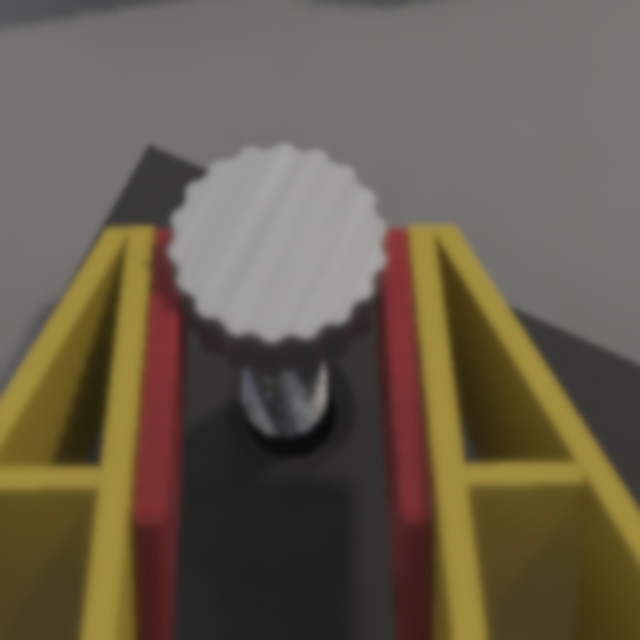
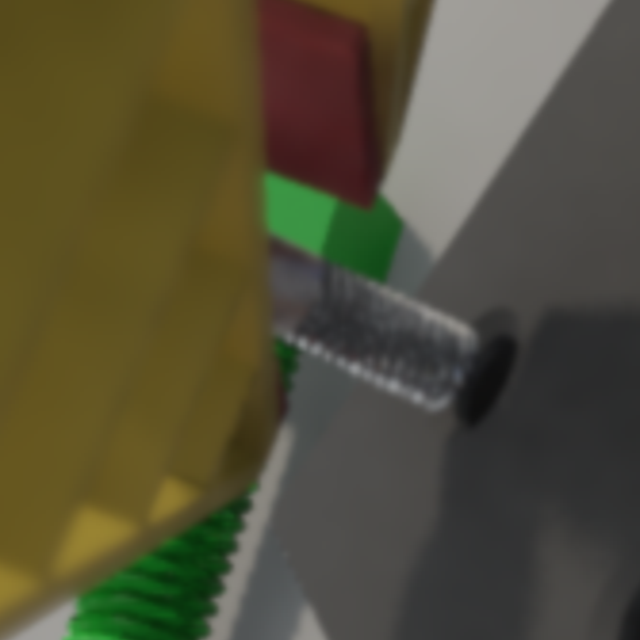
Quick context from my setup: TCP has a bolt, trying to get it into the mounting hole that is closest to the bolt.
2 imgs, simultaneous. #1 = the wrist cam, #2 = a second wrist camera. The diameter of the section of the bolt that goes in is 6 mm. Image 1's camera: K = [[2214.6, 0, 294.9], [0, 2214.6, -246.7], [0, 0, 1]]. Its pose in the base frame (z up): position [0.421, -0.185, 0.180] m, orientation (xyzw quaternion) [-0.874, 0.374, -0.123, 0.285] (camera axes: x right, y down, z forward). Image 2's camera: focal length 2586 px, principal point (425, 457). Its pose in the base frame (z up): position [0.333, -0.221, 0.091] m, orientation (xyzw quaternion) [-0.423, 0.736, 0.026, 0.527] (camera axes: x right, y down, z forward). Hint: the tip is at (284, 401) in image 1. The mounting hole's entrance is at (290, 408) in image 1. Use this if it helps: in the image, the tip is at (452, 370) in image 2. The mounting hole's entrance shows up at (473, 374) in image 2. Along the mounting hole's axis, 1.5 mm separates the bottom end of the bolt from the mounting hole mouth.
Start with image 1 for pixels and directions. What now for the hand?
Swing the bolt's rear end 3.9° toward the camera, pivoting on its tip. Then push it straight in.
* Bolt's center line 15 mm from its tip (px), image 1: (281, 310)
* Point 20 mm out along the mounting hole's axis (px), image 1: (291, 305)
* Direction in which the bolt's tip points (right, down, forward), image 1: [0.01, 0.64, 0.77]
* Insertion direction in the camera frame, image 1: [0.00, 0.59, 0.81]
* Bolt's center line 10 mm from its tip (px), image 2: (321, 306)
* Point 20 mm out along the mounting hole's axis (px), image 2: (218, 238)
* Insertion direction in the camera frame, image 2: [0.80, 0.41, 0.44]
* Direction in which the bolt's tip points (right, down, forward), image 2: [0.83, 0.39, 0.38]
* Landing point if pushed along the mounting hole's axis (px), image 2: (471, 380)
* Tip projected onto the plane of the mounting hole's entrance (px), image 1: (285, 408)
